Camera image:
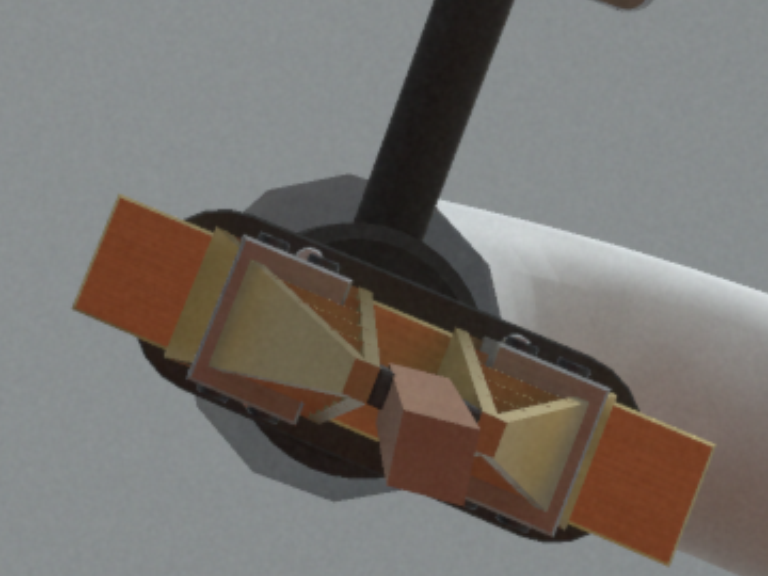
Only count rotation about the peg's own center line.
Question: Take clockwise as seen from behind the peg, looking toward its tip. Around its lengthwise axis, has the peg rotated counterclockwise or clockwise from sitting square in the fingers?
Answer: Clockwise
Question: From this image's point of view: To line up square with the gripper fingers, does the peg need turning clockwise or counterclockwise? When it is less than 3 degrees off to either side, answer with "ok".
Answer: Clockwise
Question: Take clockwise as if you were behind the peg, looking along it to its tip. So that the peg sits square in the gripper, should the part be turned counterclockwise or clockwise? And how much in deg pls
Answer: 9 degrees counterclockwise
